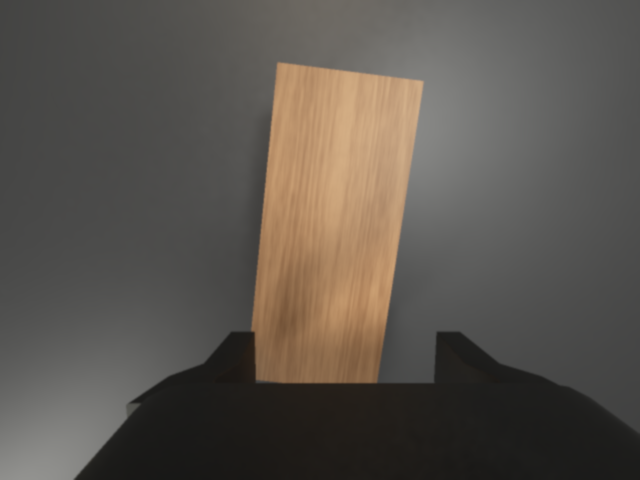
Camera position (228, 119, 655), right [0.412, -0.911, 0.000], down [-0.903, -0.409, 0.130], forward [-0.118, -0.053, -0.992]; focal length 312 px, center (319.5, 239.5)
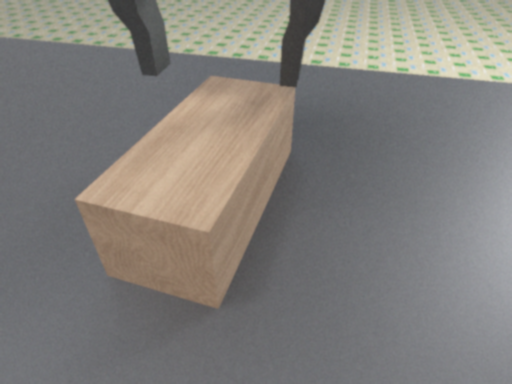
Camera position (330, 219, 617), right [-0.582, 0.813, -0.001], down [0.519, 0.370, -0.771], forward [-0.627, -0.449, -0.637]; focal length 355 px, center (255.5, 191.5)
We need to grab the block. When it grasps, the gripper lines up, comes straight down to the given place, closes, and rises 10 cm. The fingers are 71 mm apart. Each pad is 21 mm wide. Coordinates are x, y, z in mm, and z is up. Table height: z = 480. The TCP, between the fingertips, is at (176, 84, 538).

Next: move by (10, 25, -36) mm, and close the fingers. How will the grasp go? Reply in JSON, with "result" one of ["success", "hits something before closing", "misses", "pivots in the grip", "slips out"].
{"result": "hits something before closing"}
